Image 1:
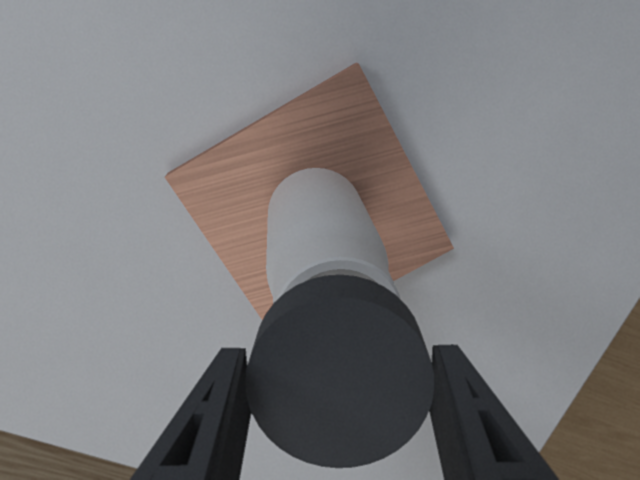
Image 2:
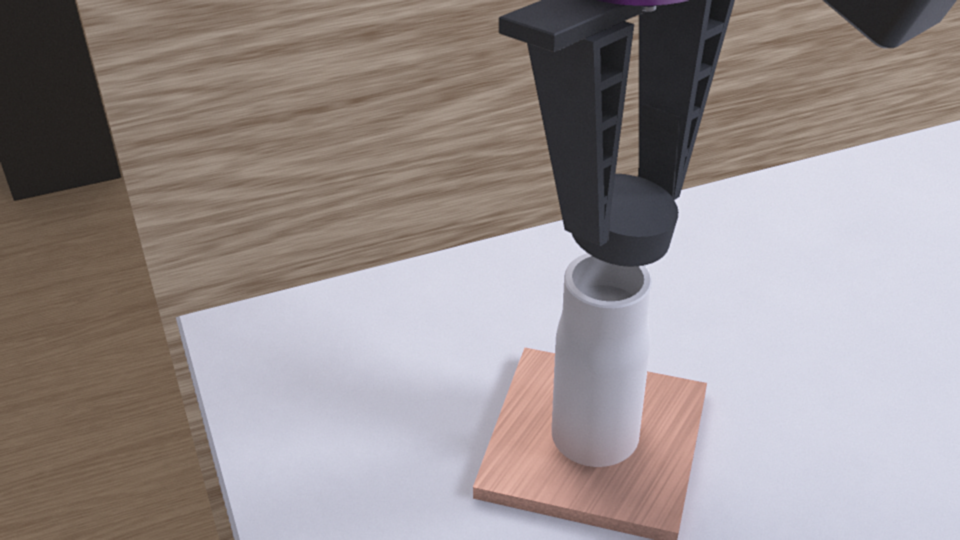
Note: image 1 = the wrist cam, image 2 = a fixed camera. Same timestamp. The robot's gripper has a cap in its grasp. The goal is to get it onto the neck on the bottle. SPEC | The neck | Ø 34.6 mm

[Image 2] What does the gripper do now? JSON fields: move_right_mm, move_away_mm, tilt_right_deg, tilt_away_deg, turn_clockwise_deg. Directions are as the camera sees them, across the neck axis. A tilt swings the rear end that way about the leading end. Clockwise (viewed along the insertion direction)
{"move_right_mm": -3.1, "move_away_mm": -0.4, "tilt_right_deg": -7, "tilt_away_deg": -1, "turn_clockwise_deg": 0}
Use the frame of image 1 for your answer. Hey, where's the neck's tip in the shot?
[338, 318]
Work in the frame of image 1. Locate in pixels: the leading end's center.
[338, 354]
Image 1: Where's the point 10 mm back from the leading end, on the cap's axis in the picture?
[339, 375]
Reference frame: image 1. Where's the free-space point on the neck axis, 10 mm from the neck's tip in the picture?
[342, 337]
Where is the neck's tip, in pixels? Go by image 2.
[608, 277]
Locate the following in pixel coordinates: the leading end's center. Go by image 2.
[619, 234]
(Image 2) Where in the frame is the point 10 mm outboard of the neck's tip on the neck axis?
[609, 257]
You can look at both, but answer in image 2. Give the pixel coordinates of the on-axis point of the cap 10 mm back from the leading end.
[625, 213]
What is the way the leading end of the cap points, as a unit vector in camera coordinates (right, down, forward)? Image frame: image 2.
[-0.12, 0.75, 0.64]
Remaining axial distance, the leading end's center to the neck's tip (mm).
21.8 mm
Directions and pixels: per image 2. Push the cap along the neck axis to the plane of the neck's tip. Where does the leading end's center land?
[616, 277]
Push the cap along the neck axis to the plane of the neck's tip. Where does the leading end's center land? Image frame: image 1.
[330, 311]
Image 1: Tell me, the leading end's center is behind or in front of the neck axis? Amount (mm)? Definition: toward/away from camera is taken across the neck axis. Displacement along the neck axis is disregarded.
In front, 2.6 mm
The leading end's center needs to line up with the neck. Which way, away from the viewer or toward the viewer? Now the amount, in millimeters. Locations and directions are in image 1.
Away, 2.6 mm
